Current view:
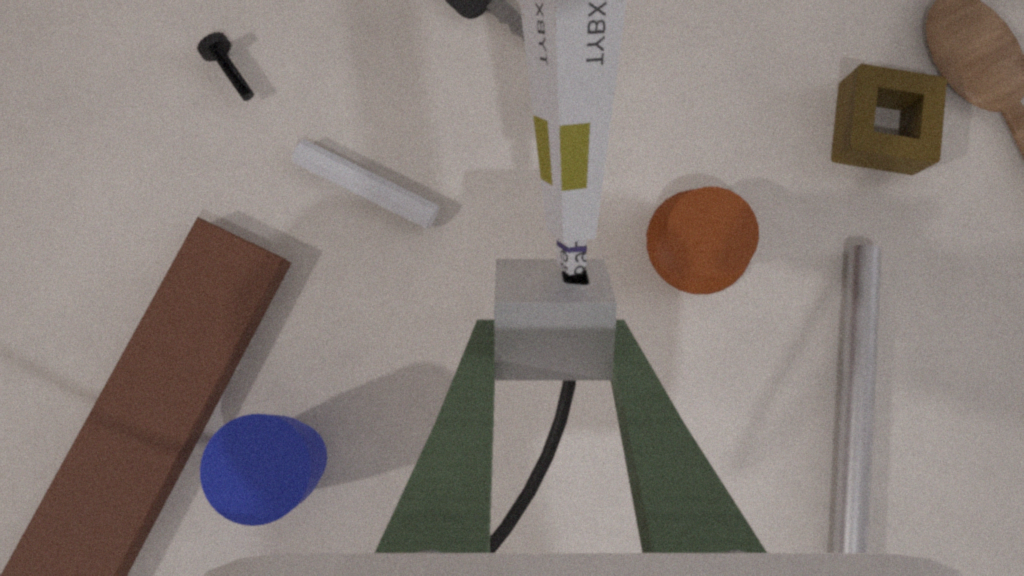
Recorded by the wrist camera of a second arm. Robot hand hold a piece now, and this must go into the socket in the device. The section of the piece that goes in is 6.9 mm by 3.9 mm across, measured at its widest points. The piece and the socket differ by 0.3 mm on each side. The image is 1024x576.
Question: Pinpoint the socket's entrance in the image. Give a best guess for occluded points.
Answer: [575, 276]
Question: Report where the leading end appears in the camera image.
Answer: [570, 270]
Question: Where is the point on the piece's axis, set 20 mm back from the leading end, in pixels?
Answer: [570, 169]
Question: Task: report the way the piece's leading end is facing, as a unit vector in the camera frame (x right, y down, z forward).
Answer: [0.03, 0.93, 0.37]
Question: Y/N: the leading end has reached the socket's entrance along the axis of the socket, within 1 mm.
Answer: Yes
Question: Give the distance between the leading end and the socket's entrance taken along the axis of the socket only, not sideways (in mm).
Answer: 0.4
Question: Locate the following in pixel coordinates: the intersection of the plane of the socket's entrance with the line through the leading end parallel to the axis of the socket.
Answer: [570, 272]
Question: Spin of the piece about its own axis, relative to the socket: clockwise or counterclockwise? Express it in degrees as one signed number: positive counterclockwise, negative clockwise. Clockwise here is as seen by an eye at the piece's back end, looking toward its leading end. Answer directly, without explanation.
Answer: 20
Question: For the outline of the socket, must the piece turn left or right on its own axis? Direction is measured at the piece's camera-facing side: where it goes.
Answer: Left
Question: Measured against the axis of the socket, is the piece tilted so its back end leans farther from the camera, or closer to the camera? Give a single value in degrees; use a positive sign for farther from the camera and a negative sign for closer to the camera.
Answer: 2
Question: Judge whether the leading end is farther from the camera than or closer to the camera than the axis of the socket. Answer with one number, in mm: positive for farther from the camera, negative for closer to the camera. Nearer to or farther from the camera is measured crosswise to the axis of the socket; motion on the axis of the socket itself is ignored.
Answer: 2.0
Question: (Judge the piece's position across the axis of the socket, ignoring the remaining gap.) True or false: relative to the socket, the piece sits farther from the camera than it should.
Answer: True
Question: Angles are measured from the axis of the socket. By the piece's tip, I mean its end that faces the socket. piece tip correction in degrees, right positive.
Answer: -2
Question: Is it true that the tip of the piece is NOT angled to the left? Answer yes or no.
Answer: yes
